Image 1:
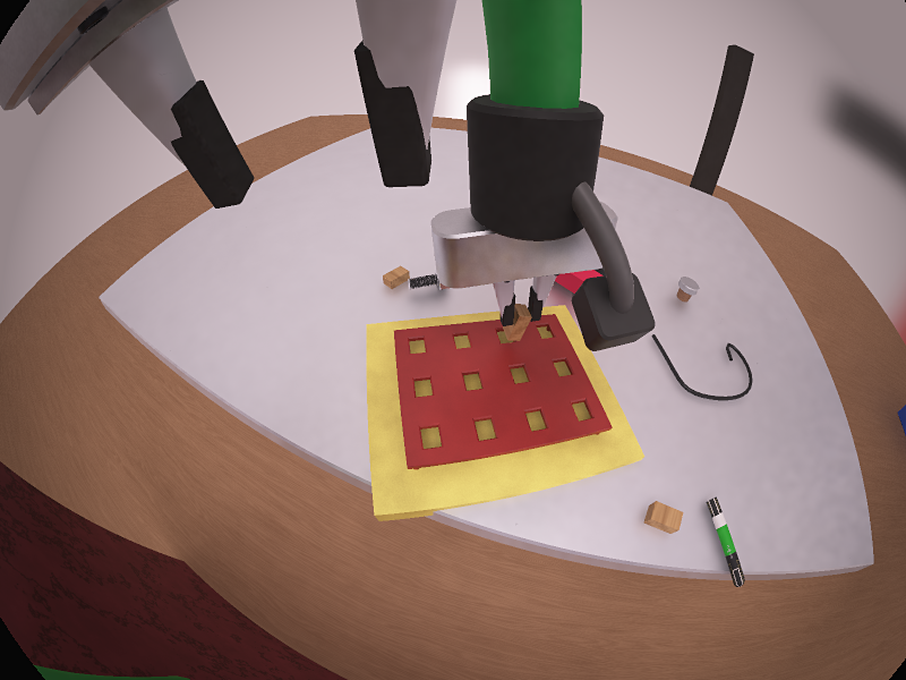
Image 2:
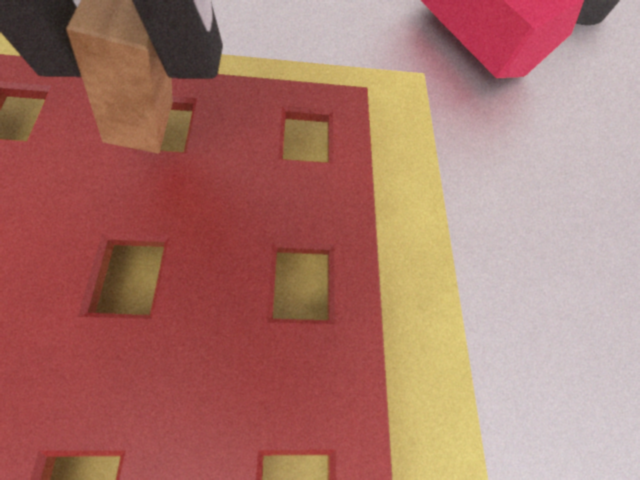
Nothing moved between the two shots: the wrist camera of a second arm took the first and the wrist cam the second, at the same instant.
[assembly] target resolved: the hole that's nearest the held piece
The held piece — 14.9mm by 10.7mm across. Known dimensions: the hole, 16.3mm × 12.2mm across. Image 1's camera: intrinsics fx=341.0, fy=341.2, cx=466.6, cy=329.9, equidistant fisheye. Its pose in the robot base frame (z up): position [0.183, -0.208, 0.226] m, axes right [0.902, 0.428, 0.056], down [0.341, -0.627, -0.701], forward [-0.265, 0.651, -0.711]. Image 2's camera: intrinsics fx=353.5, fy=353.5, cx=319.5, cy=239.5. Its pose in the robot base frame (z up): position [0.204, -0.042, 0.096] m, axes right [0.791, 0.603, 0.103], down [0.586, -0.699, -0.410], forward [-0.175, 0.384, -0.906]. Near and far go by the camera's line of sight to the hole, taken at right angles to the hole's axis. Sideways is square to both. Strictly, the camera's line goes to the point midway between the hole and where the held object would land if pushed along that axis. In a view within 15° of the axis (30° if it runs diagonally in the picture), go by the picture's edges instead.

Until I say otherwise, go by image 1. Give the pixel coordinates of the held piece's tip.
(510,334)

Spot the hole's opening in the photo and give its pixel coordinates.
(505,334)

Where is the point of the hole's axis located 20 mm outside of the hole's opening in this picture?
(508,317)

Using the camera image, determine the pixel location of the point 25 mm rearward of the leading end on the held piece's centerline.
(522,310)

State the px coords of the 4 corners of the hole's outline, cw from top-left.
(496,328), (509,327), (515,341), (501,342)

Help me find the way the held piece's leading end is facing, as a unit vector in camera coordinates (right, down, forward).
[-0.27, 0.72, 0.64]

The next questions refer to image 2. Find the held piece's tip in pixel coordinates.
(140,122)

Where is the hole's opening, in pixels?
(163,122)

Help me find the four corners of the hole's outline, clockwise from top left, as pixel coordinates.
(146,96), (192,100), (182,149), (132,145)

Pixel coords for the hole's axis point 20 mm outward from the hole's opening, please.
(135,53)

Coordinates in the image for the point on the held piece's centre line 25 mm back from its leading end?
(121,12)

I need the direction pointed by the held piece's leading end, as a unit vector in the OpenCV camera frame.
[-0.32, 0.41, 0.86]

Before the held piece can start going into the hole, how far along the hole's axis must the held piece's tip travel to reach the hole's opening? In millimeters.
11.2 mm

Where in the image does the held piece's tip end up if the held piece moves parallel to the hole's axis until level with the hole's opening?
(156,154)

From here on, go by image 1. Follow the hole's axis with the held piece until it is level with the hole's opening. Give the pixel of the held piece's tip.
(508,343)

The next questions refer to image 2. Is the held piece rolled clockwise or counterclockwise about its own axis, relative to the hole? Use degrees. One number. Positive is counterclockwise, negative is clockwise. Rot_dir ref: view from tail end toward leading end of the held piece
0

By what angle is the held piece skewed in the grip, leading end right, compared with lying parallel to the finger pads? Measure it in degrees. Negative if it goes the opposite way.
-18

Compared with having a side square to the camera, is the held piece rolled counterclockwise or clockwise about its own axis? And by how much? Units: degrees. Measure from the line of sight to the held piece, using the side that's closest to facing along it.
Clockwise, 19 deg

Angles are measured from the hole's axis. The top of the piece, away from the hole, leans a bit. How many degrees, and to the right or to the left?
12° to the right

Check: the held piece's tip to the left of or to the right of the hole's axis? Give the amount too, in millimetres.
Left, 4.9 mm

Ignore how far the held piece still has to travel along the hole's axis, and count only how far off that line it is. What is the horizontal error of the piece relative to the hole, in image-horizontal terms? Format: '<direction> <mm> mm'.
left 4.9 mm

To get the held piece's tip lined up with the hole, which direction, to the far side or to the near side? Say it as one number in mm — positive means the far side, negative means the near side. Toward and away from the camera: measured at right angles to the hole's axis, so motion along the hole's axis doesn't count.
9.0
